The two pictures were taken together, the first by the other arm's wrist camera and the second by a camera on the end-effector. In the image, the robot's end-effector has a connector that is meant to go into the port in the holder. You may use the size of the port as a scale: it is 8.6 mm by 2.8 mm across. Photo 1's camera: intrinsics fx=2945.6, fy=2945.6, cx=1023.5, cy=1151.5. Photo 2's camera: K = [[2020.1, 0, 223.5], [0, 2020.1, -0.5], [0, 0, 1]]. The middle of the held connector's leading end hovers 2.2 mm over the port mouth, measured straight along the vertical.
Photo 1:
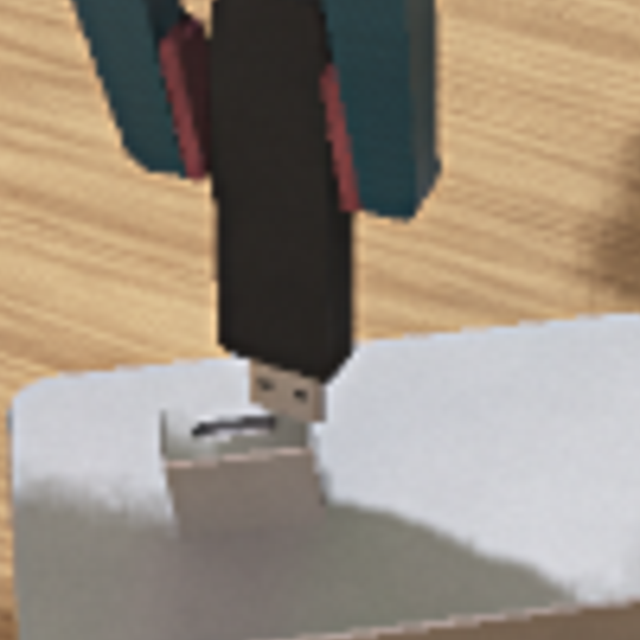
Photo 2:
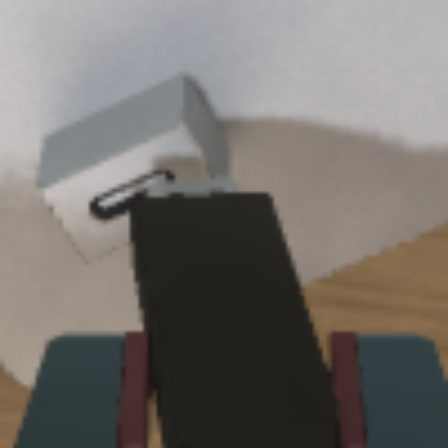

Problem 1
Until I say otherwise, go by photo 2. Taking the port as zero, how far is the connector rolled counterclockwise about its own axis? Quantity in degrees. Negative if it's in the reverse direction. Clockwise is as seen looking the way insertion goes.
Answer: -27
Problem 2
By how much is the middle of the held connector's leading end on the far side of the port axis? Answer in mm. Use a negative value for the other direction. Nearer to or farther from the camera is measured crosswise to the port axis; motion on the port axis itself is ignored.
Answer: -2
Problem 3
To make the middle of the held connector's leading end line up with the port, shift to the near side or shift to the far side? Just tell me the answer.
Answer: Far side
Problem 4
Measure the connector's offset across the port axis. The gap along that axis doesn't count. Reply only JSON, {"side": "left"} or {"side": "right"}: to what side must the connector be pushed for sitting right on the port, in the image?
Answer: {"side": "left"}
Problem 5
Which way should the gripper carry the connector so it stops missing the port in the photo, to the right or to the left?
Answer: It should carry it to the left.
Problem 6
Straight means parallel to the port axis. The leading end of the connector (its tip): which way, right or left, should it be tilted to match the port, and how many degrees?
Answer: Right, 7°
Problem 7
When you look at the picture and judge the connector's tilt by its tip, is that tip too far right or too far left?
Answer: The tip is too far left.
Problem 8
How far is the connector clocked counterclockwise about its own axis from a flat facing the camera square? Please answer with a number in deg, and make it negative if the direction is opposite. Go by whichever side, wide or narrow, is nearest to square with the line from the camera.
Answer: -12
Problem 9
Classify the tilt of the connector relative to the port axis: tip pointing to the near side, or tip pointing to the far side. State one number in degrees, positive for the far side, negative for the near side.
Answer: 5
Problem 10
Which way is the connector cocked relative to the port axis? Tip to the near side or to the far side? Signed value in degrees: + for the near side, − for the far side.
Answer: -5
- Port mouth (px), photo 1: (234,427)
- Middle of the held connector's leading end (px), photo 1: (288,409)
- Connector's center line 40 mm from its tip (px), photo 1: (281,51)
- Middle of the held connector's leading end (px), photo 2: (192,190)
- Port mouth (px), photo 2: (132,195)
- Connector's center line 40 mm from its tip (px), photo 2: (251,434)
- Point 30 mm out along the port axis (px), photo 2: (116,395)
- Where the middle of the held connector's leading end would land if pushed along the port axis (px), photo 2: (192,178)
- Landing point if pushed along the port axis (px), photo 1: (291,426)
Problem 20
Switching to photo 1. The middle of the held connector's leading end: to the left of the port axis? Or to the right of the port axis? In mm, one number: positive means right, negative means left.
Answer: 6
